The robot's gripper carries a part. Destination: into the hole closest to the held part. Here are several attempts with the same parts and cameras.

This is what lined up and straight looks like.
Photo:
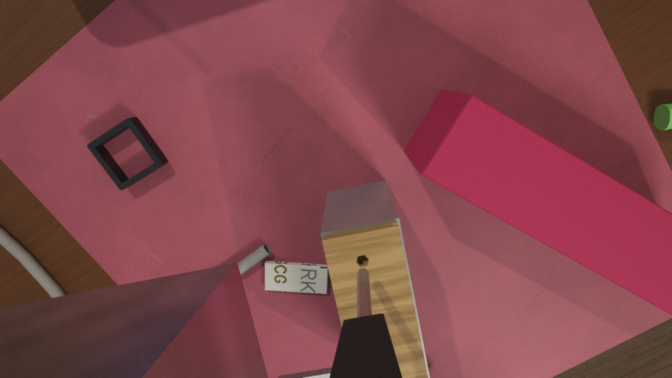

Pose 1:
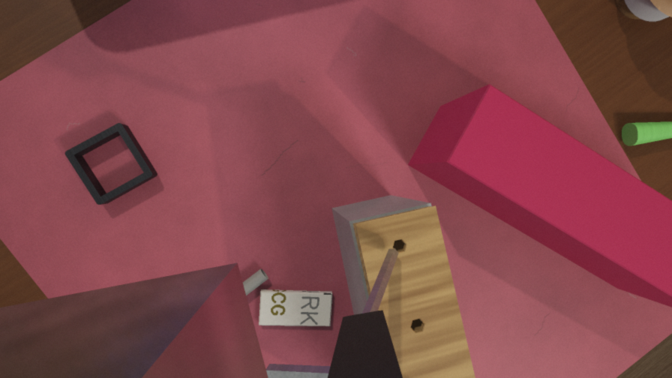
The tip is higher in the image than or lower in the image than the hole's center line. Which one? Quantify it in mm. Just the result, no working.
lower, 3 mm
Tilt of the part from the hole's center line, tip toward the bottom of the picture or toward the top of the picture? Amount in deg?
up, 31 deg
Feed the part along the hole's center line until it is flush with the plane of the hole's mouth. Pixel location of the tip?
(390, 252)
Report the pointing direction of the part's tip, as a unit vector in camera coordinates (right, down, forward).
[0.32, -0.35, 0.88]

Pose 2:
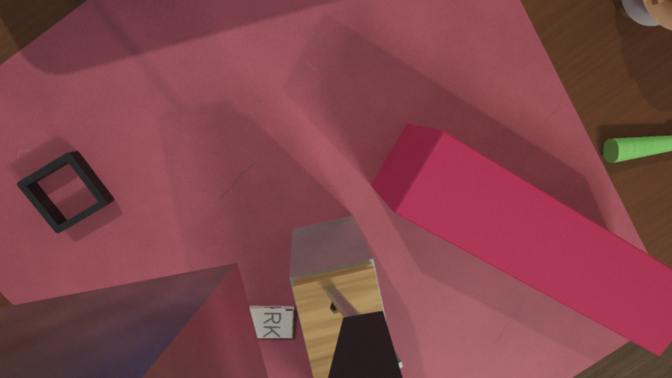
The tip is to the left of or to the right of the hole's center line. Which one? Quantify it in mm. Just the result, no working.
left, 1 mm
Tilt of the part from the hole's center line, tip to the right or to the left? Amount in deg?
left, 10 deg
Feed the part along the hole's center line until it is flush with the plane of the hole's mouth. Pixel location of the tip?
(331, 291)
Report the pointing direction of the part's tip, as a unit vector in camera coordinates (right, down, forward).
[-0.23, -0.02, 0.97]

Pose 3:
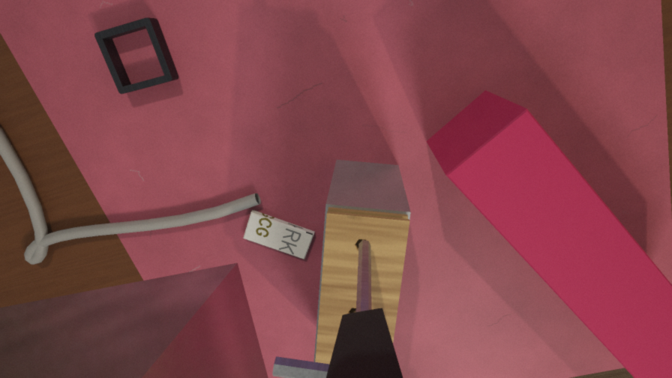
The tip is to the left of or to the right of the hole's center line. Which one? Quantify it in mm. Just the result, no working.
right, 1 mm
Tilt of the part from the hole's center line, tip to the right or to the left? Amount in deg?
right, 1 deg
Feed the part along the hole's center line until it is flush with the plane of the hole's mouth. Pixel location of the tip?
(364, 237)
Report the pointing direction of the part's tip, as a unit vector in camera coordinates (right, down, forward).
[0.08, -0.40, 0.91]

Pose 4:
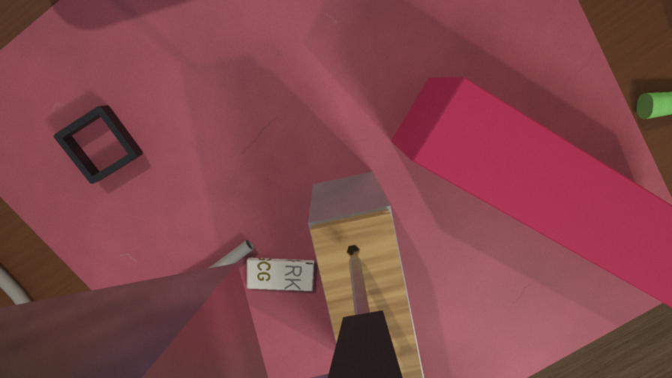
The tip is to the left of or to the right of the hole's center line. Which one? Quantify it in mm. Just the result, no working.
0 mm
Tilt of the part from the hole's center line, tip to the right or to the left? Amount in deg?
0 deg
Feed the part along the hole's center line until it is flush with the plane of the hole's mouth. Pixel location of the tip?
(353, 254)
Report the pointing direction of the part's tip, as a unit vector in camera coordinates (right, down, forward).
[-0.02, -0.27, 0.96]

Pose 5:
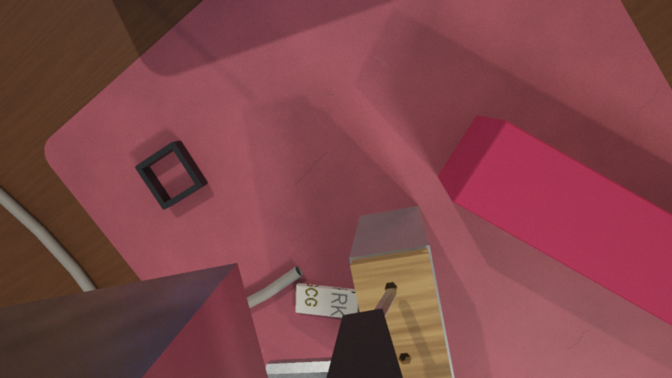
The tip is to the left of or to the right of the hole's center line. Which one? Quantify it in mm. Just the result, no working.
0 mm
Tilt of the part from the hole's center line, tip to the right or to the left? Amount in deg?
right, 9 deg
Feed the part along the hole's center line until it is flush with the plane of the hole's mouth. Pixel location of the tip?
(391, 283)
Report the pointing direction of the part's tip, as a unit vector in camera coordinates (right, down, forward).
[0.30, -0.03, 0.95]

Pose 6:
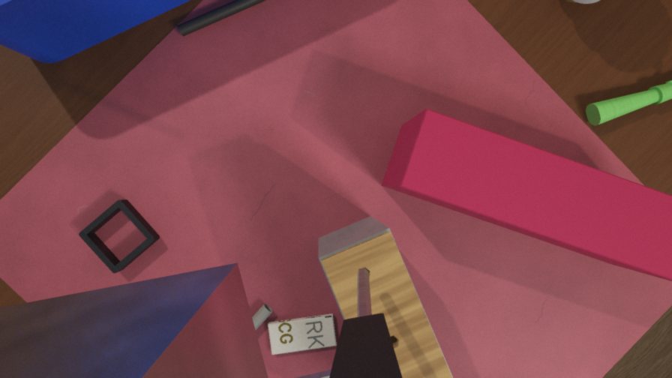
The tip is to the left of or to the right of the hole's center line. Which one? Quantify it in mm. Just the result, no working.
left, 2 mm
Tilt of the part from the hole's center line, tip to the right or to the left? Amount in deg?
right, 3 deg
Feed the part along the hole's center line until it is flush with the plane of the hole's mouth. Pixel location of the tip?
(360, 267)
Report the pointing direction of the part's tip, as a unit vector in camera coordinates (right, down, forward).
[0.05, -0.18, 0.98]

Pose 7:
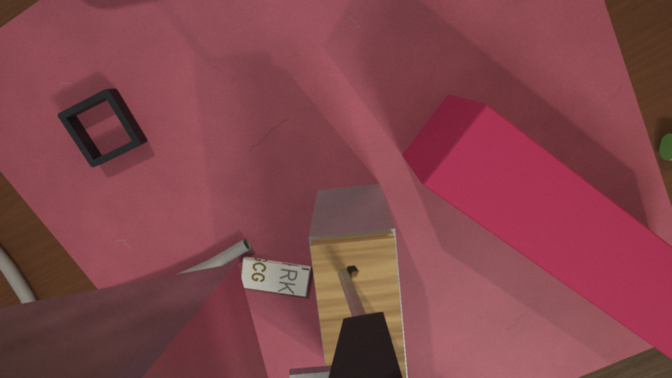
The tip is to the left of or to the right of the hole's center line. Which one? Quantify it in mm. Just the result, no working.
left, 3 mm
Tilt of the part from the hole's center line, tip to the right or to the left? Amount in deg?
left, 9 deg
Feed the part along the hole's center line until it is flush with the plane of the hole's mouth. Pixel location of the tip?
(343, 272)
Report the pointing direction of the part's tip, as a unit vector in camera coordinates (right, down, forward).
[-0.13, -0.17, 0.98]
